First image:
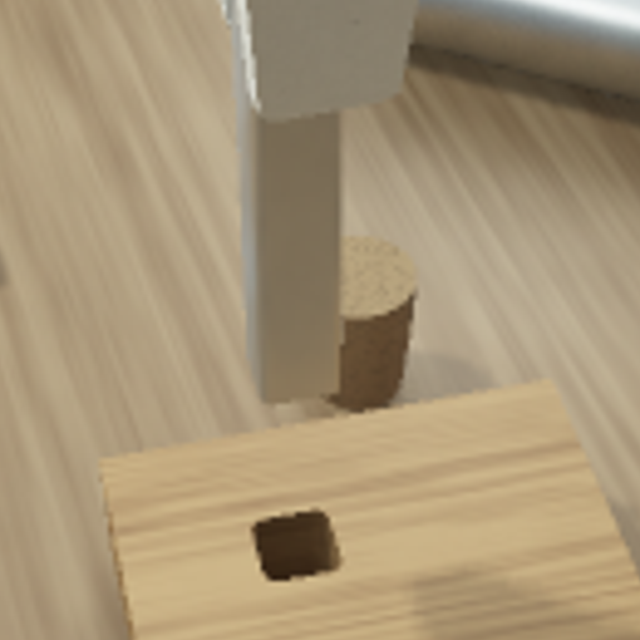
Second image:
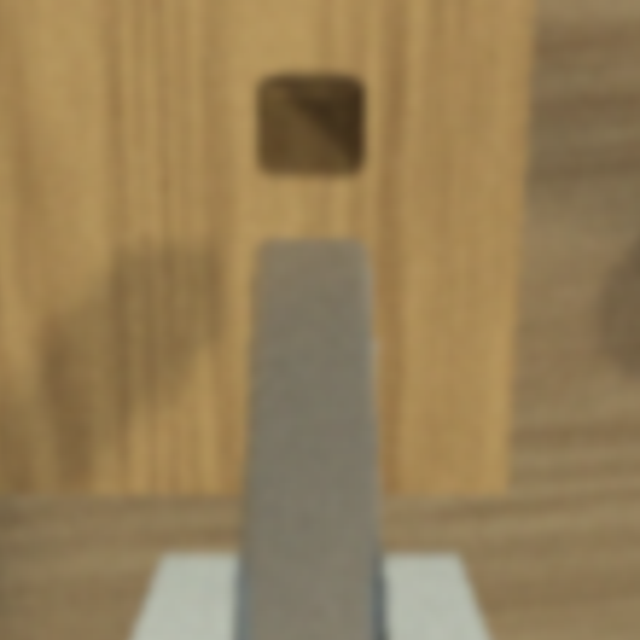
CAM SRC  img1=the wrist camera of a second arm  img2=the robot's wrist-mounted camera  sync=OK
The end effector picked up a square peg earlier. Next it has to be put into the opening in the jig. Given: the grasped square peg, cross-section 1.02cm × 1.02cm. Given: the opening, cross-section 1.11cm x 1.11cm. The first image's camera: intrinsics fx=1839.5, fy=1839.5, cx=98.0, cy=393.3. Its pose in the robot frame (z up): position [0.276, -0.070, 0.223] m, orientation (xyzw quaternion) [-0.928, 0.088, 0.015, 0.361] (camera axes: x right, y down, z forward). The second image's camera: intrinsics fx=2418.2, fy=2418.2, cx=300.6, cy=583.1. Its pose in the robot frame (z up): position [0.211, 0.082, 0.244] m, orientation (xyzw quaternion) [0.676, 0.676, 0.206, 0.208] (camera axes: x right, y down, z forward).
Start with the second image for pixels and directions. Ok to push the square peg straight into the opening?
Yes. It's lined up and straight, so push it straight in.
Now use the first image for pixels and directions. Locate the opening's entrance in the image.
(296, 545)
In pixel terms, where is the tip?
(293, 370)
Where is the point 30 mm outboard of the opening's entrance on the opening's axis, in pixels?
(293, 401)
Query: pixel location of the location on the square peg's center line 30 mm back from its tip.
(289, 189)
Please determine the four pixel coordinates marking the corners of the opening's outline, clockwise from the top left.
(248, 521), (326, 507), (345, 569), (265, 584)
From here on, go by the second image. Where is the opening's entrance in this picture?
(310, 126)
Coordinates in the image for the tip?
(311, 291)
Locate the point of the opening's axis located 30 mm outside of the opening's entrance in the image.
(310, 261)
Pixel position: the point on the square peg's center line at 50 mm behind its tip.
(310, 617)
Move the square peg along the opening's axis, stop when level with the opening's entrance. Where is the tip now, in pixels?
(310, 127)
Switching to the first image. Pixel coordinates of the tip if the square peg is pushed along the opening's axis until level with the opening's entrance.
(296, 545)
